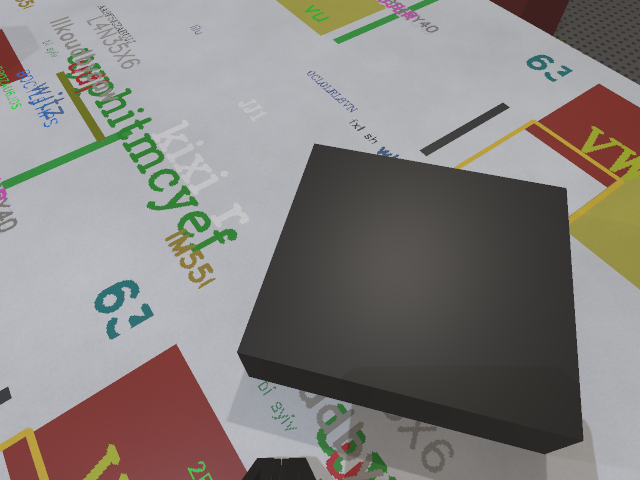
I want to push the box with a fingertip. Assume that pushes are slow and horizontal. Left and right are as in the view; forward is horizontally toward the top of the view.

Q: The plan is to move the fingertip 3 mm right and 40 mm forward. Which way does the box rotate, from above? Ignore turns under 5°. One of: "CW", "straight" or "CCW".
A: CW

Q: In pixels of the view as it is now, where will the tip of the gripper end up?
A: (299, 310)

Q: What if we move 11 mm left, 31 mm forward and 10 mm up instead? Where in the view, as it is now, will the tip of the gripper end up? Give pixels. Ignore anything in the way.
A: (242, 324)

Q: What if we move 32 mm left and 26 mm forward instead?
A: (167, 358)

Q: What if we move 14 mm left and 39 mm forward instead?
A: (240, 312)
